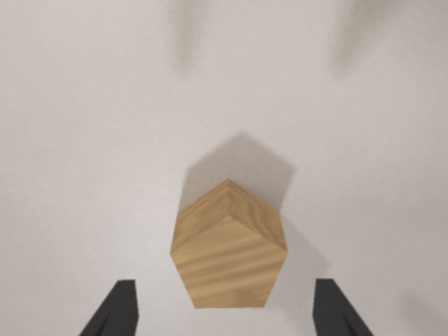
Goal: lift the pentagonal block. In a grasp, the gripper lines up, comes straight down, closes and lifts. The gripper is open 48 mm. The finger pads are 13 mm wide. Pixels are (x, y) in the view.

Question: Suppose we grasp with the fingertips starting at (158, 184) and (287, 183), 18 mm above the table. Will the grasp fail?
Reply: Yes
